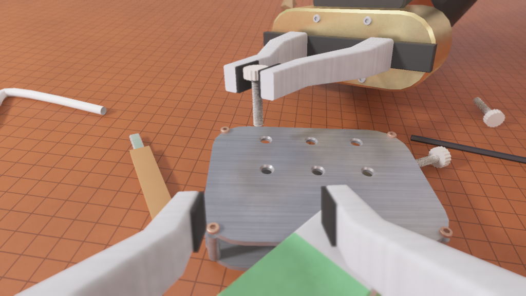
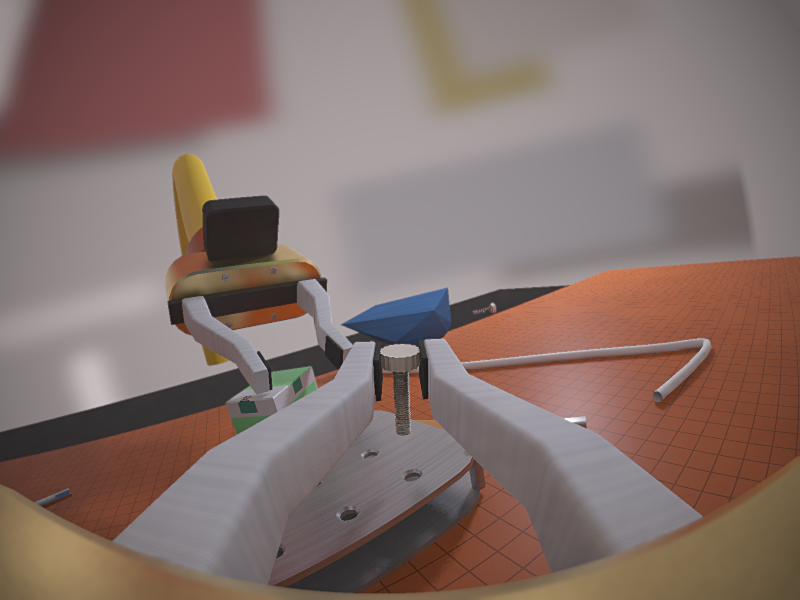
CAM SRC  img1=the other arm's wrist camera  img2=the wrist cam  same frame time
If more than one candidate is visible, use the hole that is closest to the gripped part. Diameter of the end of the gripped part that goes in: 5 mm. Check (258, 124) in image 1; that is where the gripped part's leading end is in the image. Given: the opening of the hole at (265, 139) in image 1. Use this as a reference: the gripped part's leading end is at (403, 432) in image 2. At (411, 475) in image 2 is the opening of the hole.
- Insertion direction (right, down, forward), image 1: [-0.05, 0.80, 0.60]
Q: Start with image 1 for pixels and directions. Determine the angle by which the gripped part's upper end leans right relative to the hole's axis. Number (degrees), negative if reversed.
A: -5
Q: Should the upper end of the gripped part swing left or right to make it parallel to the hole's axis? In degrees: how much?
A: Right, 5 degrees
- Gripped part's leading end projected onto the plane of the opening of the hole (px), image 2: (411, 463)
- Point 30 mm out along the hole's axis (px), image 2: (390, 390)
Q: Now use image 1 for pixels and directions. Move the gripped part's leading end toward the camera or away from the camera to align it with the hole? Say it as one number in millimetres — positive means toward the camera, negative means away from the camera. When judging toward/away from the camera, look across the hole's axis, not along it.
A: -6
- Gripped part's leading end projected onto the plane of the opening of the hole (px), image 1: (257, 145)
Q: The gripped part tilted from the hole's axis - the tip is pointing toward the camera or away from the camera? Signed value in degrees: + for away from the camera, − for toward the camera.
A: -10
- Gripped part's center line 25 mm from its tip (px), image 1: (256, 74)
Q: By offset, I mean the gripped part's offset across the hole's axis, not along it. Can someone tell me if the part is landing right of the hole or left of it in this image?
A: It's landing left of it.
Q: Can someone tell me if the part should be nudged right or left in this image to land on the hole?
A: It should be nudged right.
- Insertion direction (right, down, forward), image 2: [0.21, 0.97, 0.10]
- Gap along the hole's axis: 13 mm
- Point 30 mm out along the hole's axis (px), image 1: (268, 88)
